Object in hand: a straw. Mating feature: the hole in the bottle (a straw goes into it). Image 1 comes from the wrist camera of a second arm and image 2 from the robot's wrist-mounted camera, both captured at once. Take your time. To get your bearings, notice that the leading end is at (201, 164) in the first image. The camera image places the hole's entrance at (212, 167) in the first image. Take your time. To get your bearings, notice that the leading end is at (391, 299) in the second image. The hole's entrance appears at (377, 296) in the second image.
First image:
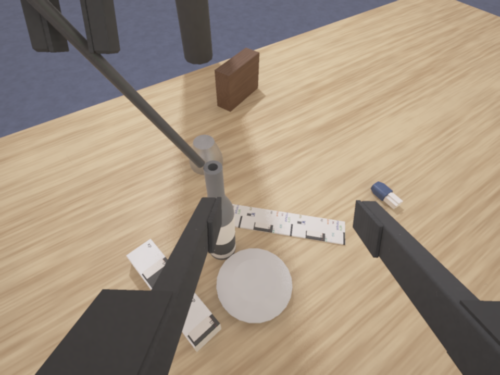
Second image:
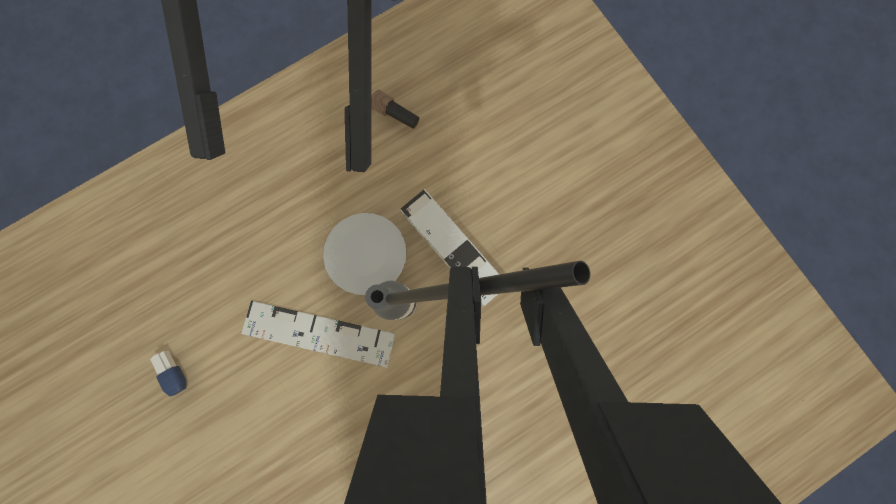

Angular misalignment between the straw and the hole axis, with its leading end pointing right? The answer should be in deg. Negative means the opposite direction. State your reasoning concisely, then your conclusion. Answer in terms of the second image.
Leading end at (391, 299)
50 mm back along its center line: (432, 293)
If it were straight, that would be at (375, 294)
The difference has a component of 55.5 px right
At about 2.34 px/mm, that's 55.5 / 2.34 = 23.7 mm
Its back end leans asin(23.7 / 50) = 28° that way, so its leading end points left
Answer: -28
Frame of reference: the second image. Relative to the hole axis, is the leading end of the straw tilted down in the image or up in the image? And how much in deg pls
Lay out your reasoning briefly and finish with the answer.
Leading end at (391, 299)
50 mm back along its center line: (432, 293)
If it were straight, that would be at (375, 294)
The difference has a component of 1.9 px up in the image
At about 2.35 px/mm, that's 1.9 / 2.35 = 0.8 mm
Its back end leans asin(0.8 / 50) = 1° that way, so its leading end points down in the image
Answer: Down, 1°
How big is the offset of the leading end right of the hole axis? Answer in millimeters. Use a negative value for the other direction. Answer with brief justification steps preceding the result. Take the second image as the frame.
Leading end at (391, 299), hole at (377, 296)
Gap along the axis ≈ 1.7 mm
Pushed straight in, it lands at (391, 299)
Its miss has a component of 14.5 px right
Scale that way ≈ 1.84 px/mm
Offset = 14.5 / 1.84 = 7.9 mm
Answer: 7.9
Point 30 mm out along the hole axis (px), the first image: (209, 134)
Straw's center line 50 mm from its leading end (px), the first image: (150, 113)
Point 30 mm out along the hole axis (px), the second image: (366, 293)
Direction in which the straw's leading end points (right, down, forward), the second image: [-0.48, 0.15, 0.87]
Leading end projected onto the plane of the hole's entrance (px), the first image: (201, 165)
